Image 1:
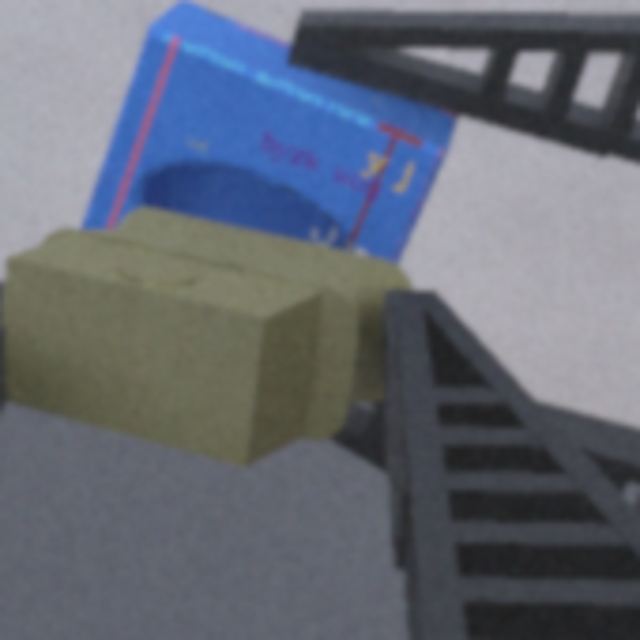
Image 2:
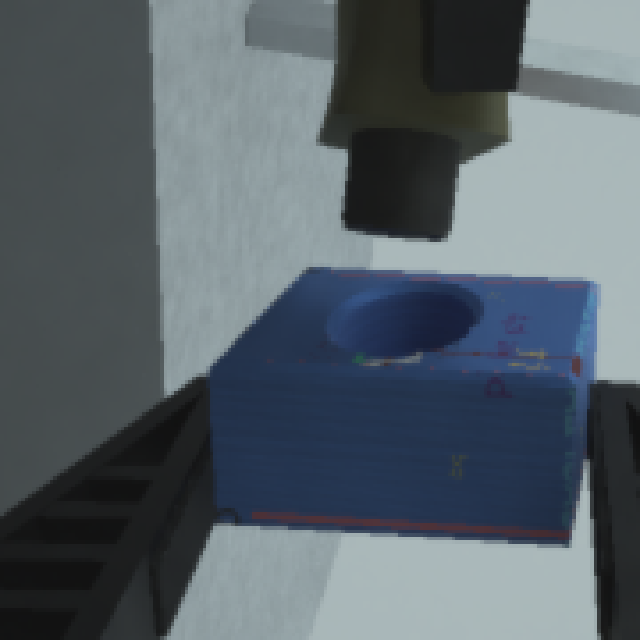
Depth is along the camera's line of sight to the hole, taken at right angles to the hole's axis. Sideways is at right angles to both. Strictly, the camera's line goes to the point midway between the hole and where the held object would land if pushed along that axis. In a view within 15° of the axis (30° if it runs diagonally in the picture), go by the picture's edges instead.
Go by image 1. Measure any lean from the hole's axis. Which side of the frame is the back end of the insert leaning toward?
Left

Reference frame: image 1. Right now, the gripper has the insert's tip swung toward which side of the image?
Right

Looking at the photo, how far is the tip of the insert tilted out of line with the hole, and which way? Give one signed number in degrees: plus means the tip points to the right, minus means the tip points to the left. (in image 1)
17°

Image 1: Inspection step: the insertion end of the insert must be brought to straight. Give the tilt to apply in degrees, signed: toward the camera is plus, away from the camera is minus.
2°

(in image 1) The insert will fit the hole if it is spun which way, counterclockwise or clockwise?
clockwise

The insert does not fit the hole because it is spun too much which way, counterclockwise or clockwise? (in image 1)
counterclockwise

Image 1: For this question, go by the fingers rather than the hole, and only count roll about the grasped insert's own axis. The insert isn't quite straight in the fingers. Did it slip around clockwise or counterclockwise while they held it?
It slipped around clockwise, 7 degrees.

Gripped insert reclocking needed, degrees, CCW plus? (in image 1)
+7°

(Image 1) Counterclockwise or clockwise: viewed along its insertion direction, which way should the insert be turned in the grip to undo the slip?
It should be turned counterclockwise in the grip.

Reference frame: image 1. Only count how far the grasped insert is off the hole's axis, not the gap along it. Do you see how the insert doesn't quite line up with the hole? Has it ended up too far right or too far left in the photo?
It's ended up too far right.

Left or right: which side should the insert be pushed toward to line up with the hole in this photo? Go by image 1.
left
